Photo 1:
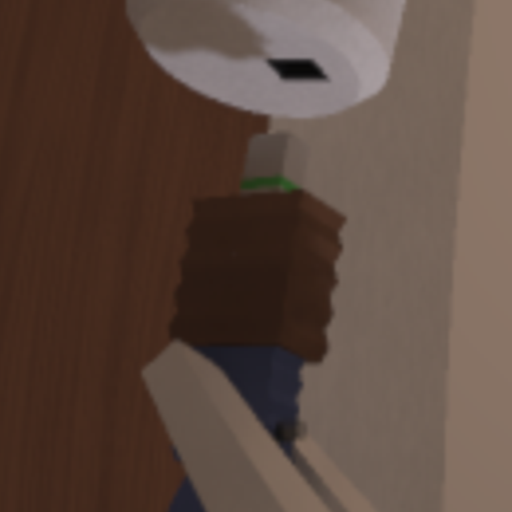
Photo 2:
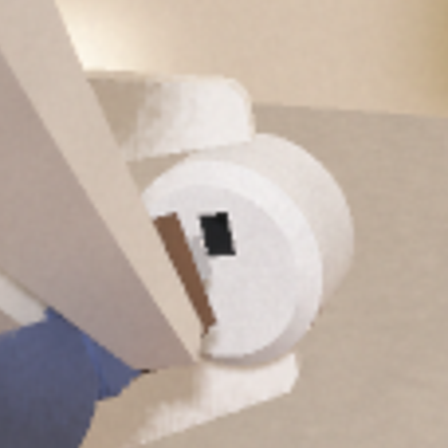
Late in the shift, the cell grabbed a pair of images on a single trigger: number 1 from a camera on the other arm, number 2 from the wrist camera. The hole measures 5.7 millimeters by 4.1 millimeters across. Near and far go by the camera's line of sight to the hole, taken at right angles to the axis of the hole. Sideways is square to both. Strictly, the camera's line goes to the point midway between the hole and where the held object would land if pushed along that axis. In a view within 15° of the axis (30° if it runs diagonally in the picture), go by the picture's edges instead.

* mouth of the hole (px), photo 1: (298, 70)
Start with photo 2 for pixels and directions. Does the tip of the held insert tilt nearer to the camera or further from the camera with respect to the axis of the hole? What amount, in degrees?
further, 3°
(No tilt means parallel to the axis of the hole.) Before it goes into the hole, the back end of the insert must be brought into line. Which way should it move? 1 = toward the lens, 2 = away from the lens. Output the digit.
2
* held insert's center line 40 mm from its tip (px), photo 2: (42, 385)
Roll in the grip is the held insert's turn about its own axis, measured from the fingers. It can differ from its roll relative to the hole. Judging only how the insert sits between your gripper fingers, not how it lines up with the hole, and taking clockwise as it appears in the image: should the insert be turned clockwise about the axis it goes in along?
Yes
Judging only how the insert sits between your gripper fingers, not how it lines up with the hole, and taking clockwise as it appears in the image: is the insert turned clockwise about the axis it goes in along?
No
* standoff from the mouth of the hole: 7.7 mm
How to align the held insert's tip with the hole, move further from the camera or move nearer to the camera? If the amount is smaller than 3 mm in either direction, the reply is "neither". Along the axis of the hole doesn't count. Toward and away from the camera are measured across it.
neither
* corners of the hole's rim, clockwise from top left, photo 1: (264, 59), (313, 59), (331, 80), (283, 80)
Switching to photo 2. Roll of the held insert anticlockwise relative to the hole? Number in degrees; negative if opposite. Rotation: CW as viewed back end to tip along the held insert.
10
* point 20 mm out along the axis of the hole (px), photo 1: (253, 257)
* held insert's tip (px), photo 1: (280, 140)
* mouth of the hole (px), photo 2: (217, 234)
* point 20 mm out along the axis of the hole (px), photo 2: (151, 293)
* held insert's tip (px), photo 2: (194, 256)
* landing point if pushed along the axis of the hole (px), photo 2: (218, 235)
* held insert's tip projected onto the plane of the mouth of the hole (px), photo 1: (298, 71)
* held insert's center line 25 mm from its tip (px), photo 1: (240, 390)
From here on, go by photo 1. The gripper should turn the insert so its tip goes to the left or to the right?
So the tip goes to the right.
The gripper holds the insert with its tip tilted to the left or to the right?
The tip is tilted to the left.
